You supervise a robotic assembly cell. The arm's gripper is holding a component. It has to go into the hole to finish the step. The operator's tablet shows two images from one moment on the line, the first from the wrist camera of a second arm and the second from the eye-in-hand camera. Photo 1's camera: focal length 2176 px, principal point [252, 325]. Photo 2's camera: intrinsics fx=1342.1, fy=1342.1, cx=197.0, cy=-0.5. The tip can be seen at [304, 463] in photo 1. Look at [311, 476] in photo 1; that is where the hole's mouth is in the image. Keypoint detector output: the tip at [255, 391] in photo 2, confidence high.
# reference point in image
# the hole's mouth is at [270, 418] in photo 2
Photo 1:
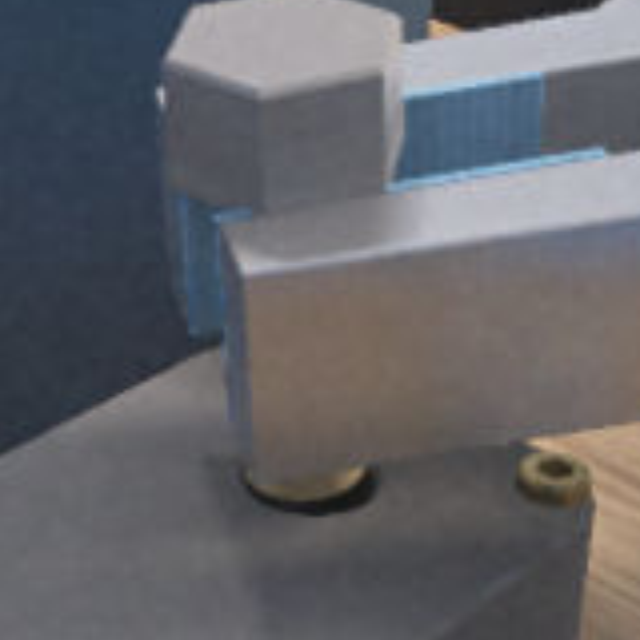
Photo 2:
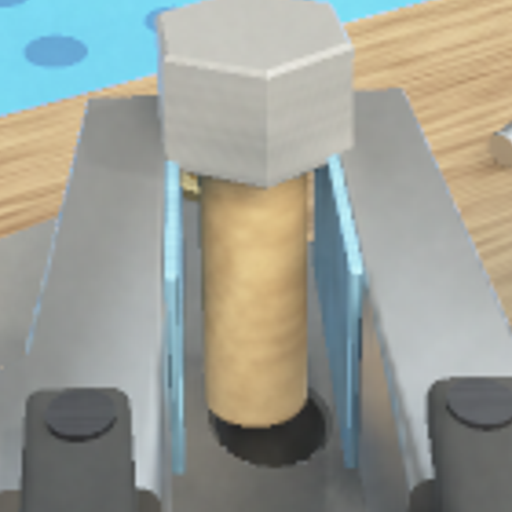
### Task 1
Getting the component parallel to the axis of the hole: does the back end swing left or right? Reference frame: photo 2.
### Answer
right

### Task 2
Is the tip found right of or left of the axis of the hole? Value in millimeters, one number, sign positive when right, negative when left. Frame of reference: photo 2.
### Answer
-1.8

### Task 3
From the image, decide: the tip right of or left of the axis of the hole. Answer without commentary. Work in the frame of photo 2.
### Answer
left

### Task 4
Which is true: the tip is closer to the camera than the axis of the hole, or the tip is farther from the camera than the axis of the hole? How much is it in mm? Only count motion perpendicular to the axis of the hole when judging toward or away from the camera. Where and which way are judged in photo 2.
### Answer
farther, 1.0 mm

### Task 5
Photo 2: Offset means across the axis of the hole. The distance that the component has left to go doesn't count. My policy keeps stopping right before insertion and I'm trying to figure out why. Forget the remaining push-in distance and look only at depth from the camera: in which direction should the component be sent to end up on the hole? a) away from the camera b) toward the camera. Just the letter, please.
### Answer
b

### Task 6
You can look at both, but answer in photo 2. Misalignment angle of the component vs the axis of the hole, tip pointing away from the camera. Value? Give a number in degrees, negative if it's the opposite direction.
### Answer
-6

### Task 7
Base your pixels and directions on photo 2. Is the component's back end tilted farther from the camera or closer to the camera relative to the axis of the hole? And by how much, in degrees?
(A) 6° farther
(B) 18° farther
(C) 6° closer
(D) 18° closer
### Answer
A
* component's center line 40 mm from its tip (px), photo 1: [283, 53]
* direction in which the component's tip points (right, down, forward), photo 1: [0.05, 0.84, 0.54]
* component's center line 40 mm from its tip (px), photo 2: [251, 42]
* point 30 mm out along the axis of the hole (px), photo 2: [289, 184]
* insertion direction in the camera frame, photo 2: [-0.03, 0.88, 0.48]
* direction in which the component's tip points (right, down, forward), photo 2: [0.03, 0.92, 0.38]
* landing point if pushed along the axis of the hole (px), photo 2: [254, 409]
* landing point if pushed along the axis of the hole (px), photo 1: [302, 487]

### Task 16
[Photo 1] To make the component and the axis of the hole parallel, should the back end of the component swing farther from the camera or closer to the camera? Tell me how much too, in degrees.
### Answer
farther, 5°

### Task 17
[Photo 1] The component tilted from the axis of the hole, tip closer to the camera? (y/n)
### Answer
no
